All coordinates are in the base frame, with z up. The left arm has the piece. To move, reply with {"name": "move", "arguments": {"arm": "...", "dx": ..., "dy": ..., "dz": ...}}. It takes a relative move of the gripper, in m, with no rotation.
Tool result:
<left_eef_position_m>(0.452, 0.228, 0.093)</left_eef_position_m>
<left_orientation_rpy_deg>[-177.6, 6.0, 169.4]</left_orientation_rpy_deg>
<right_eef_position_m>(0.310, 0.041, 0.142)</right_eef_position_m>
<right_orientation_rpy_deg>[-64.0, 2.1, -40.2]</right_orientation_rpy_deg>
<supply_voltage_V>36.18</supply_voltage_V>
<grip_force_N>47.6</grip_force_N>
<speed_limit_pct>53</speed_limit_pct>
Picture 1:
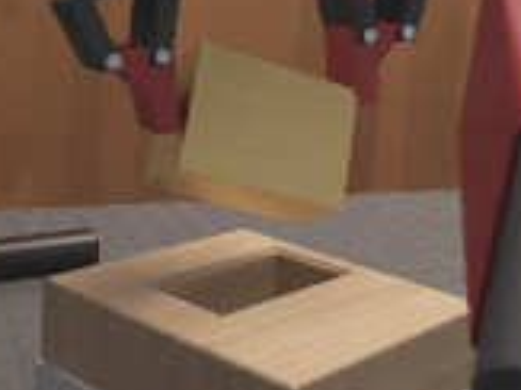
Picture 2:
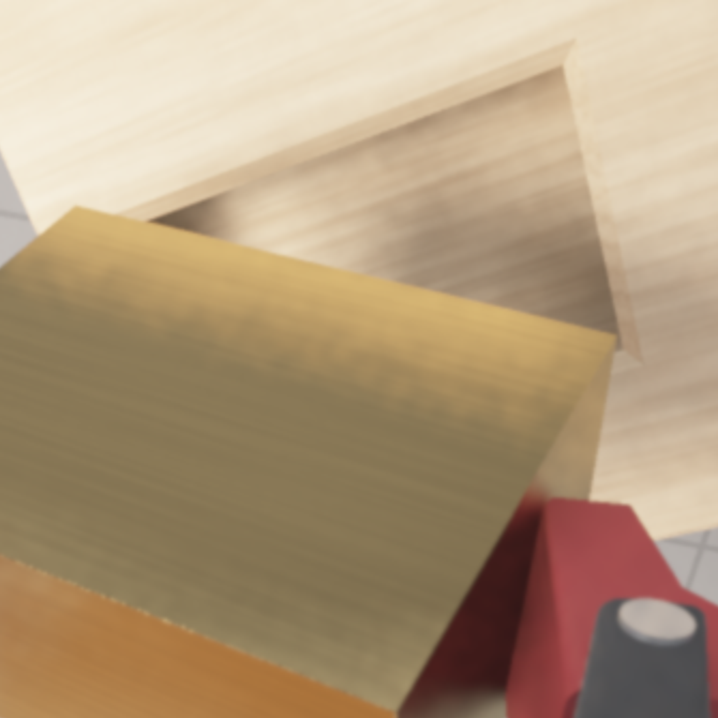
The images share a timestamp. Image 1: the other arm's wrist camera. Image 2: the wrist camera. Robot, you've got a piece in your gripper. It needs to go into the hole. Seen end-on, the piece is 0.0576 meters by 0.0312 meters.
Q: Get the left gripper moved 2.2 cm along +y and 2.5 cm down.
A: {"name": "move", "arguments": {"arm": "left", "dx": 0.000, "dy": 0.022, "dz": -0.025}}
